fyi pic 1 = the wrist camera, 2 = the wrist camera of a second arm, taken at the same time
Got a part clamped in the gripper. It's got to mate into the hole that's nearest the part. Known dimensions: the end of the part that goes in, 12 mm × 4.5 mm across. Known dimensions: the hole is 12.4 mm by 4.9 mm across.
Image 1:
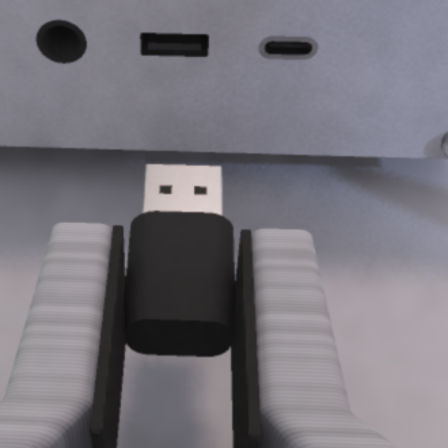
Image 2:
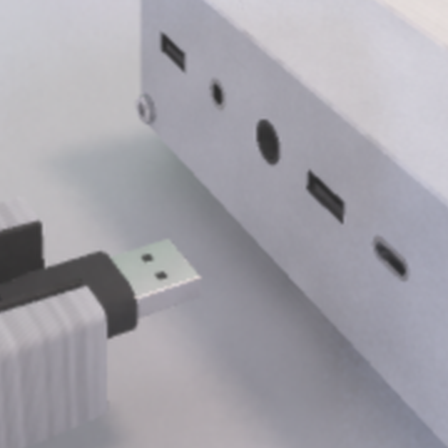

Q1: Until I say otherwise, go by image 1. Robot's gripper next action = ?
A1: Shift the part 2.4 mm left and 4.1 mm closer to the camera. Then push it straight in.
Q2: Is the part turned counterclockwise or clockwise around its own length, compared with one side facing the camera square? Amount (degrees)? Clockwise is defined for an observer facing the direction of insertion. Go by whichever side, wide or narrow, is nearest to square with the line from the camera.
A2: 0.0 degrees
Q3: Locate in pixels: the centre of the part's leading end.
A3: [183, 174]
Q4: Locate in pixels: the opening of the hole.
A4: [174, 45]
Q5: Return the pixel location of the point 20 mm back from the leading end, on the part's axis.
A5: [180, 273]
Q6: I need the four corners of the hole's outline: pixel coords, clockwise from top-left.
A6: [140, 32], [209, 34], [208, 57], [140, 55]
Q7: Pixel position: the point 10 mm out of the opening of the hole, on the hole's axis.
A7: [172, 78]
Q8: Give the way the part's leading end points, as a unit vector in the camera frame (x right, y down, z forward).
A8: [0.04, -0.75, 0.66]
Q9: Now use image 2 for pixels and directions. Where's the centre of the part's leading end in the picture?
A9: [184, 267]
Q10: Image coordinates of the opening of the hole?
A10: [325, 196]
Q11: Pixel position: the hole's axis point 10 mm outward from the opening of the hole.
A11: [278, 210]
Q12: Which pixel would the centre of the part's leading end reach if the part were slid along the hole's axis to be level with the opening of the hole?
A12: [330, 221]
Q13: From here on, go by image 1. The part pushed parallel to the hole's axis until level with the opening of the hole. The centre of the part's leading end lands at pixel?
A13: [187, 64]
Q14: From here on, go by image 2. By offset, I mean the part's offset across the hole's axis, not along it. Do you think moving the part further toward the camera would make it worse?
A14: No
